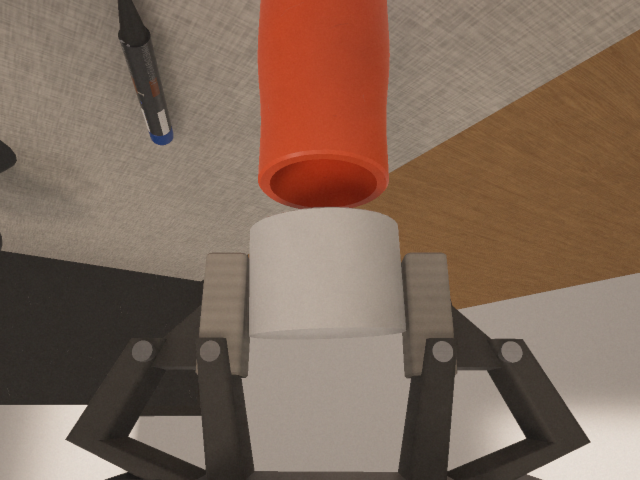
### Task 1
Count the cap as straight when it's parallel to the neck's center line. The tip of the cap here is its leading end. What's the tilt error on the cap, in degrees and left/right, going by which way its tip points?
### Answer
2.0° left
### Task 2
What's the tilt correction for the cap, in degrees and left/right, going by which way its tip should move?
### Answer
2.0° right
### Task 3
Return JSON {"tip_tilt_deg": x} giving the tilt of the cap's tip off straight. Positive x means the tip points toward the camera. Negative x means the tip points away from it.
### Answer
{"tip_tilt_deg": 4.5}
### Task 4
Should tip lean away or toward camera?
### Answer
away
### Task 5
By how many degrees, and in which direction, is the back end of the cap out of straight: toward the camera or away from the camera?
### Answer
4.5°, away from the camera
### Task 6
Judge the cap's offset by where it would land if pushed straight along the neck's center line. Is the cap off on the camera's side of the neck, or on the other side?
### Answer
the other side
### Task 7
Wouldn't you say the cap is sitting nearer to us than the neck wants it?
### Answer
No
